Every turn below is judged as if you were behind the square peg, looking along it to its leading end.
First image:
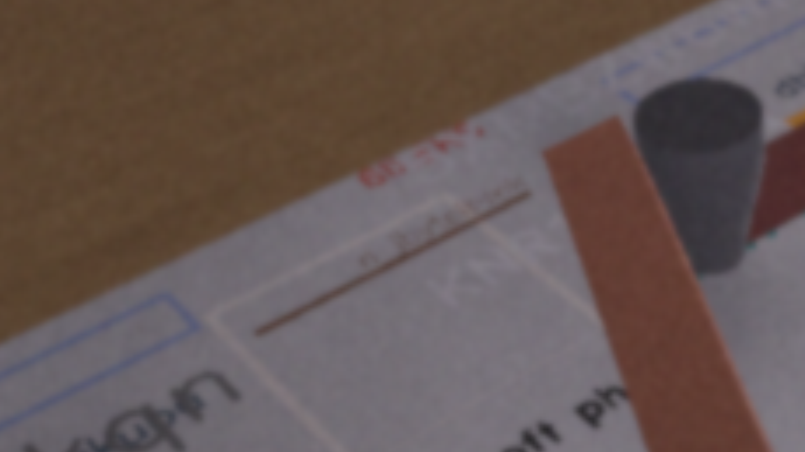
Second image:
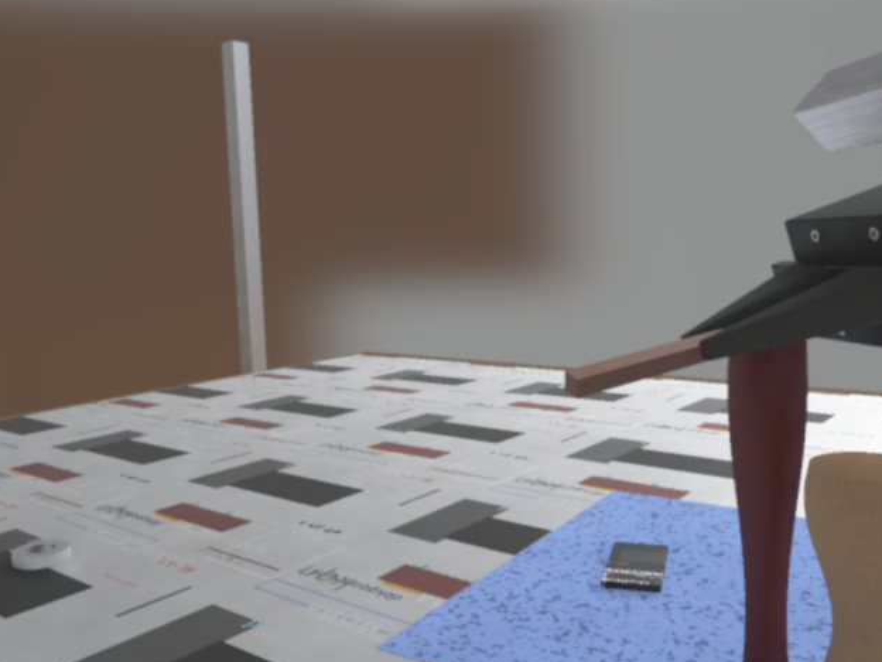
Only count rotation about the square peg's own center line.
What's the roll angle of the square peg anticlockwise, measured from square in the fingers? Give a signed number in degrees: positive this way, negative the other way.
19
